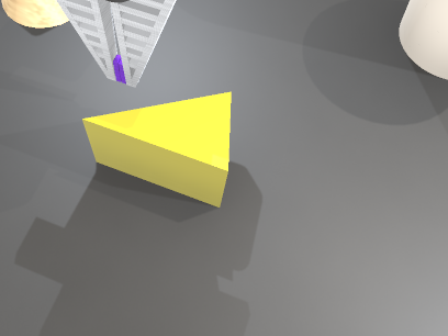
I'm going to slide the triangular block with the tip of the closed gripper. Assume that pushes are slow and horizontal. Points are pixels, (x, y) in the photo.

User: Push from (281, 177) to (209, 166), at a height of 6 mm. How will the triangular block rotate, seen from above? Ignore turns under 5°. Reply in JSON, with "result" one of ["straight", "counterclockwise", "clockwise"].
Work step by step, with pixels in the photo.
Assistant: In the photo, it goes mostly left.
The center of mass is at (179, 148). Projected to the push's height, it's at (179, 163).
The push's line passes through the center of mass.
Pushing left, through the center of mass, slides it with almost no turn.
Answer: {"result": "straight"}
